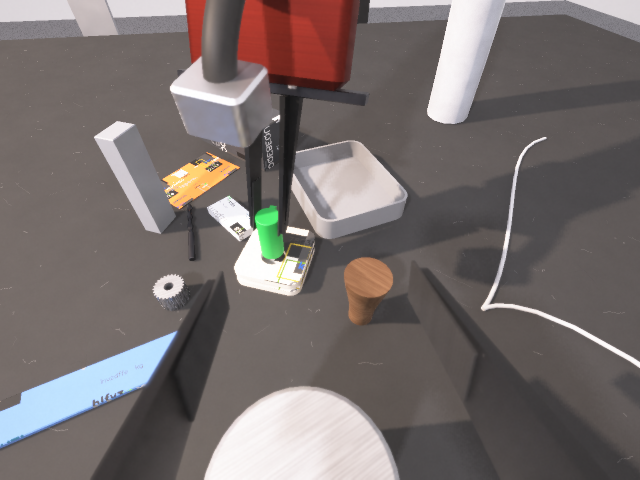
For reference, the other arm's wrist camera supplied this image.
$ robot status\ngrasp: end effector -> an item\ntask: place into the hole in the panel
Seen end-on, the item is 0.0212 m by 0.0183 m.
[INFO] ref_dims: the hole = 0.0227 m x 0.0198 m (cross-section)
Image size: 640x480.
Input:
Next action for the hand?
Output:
It's lined up and straight, so push it straight in.
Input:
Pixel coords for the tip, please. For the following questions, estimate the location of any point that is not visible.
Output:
(272, 250)
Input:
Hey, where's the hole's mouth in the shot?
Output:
(273, 254)
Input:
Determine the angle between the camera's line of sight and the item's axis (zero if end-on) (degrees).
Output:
41°
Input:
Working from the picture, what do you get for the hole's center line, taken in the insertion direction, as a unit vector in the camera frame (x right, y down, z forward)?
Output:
[-0.01, 0.67, 0.74]
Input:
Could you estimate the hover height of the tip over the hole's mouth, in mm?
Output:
5 mm
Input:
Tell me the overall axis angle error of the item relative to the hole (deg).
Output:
0°
